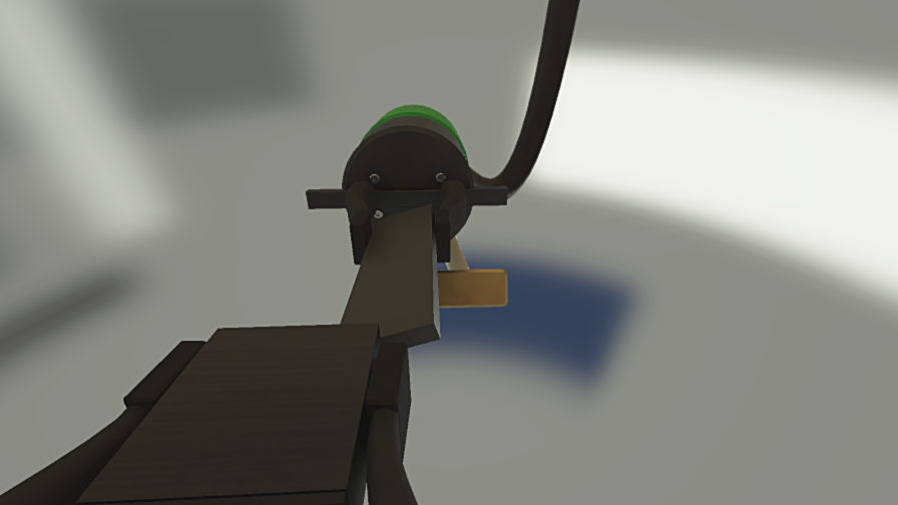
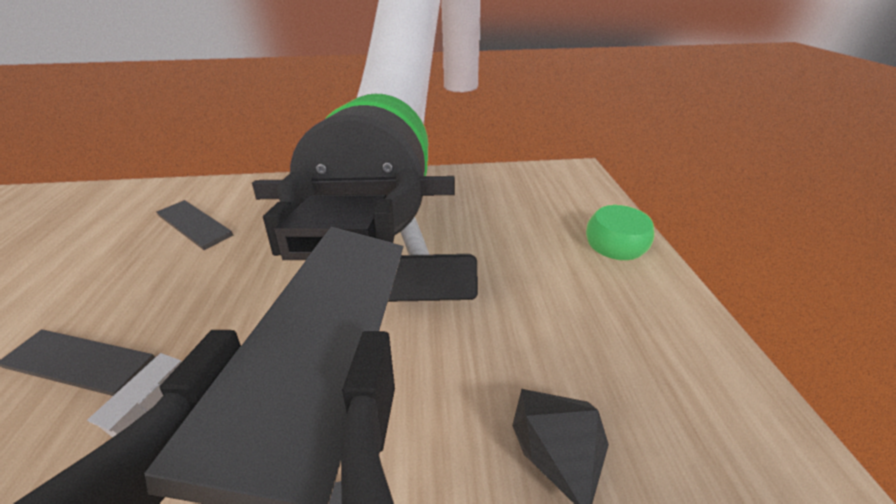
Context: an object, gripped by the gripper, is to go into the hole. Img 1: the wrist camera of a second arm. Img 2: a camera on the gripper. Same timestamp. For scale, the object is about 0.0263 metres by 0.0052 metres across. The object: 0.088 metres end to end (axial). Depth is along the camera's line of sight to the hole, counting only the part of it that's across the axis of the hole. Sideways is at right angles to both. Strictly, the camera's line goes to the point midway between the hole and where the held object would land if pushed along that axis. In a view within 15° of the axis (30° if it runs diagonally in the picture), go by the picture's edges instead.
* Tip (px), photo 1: (385, 345)
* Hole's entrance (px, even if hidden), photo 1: (304, 349)
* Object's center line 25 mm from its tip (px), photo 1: (393, 290)
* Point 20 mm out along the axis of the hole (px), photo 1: (326, 300)
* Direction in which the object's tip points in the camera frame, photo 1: [0.05, 0.44, -0.90]
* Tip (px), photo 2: (366, 242)
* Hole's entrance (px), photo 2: (323, 245)
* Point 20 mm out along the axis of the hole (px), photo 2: (304, 272)
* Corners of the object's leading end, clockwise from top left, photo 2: (331, 226), (403, 245), (400, 257), (329, 239)
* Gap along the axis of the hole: 4 mm
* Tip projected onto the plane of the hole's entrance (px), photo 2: (369, 237)
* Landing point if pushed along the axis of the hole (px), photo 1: (383, 357)
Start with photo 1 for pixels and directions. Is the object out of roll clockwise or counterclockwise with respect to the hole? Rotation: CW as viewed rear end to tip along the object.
Clockwise
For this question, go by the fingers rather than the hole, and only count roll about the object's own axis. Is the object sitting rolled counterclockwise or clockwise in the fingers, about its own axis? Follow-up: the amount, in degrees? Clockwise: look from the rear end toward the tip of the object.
17 degrees clockwise
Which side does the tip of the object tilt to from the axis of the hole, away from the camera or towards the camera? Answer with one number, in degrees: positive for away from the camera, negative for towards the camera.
0
